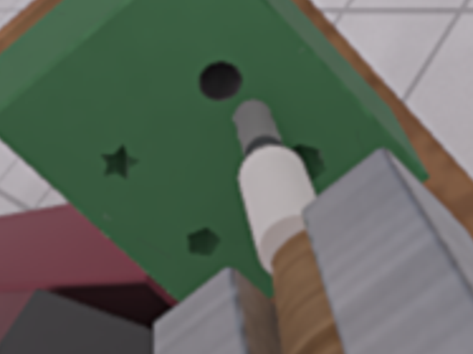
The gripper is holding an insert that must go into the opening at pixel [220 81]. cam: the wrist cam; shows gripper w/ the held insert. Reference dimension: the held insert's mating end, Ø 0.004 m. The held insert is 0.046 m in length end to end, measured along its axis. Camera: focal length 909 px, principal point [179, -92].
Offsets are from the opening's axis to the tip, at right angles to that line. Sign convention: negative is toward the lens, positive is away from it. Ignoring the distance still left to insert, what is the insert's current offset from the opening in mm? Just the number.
4
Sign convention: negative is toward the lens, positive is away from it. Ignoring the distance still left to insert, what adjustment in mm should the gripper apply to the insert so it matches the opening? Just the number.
-4
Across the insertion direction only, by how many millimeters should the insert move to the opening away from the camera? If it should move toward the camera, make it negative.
-4 mm
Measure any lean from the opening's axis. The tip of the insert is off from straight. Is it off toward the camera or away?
away
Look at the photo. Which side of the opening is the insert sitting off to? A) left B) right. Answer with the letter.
B
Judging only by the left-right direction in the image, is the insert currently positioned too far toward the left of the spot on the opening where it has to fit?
No
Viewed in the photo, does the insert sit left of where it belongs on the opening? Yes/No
No
